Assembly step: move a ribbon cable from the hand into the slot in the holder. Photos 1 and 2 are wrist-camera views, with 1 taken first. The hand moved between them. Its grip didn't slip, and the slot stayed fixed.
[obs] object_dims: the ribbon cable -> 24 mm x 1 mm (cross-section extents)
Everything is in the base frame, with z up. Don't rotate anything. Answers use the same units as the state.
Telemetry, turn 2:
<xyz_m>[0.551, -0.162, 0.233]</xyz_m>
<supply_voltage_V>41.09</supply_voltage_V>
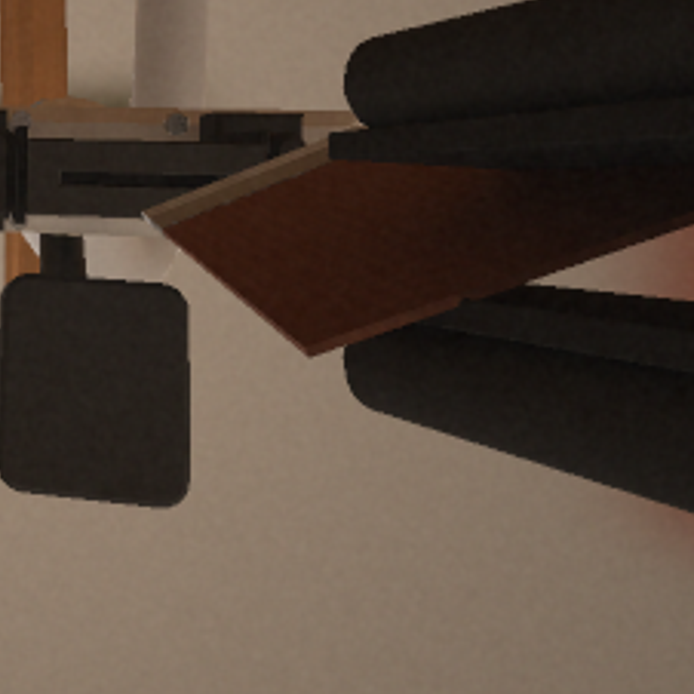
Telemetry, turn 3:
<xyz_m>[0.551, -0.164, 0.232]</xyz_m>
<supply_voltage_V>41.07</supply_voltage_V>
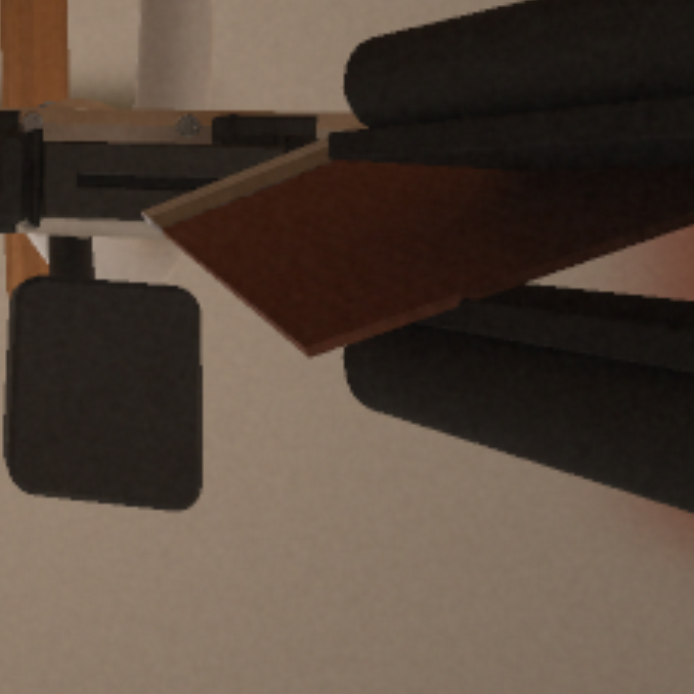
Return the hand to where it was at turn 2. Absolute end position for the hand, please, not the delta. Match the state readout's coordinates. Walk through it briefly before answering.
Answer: Now at [0.551, -0.164, 0.232]
Move by [0.000, 0.002, 0.001]
x: 0.551 + 0.000 = 0.551
y: -0.164 + 0.002 = -0.162
z: 0.232 + 0.001 = 0.233
Answer: [0.551, -0.162, 0.233]
